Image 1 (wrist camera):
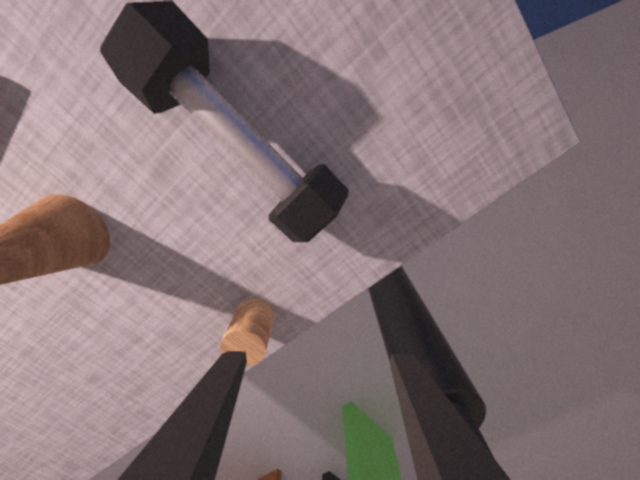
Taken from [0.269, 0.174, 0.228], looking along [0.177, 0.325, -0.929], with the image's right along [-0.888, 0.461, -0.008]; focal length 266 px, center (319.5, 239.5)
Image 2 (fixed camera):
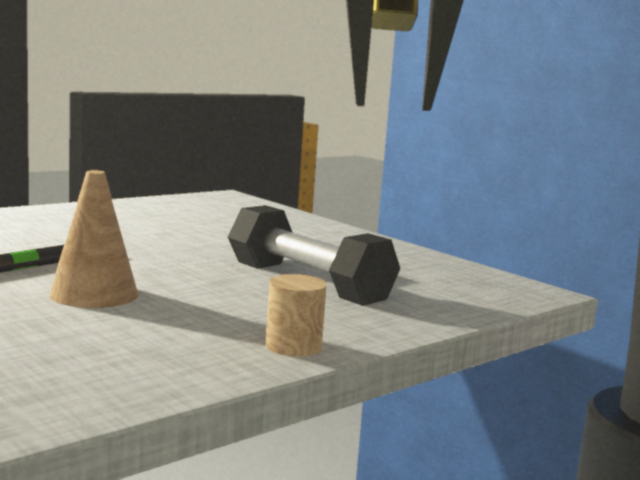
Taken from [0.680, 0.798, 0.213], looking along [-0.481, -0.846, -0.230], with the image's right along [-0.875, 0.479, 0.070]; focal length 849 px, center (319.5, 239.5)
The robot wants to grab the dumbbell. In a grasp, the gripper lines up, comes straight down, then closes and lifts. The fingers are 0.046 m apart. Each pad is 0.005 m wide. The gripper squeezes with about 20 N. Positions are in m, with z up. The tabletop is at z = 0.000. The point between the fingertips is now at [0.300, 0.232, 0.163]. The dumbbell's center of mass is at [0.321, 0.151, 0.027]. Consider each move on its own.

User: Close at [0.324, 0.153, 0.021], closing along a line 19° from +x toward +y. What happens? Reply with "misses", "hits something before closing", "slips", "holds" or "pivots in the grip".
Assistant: holds

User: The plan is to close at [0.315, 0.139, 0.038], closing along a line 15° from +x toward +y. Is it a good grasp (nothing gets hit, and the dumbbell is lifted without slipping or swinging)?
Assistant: No.

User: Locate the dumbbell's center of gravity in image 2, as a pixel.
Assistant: [310, 251]
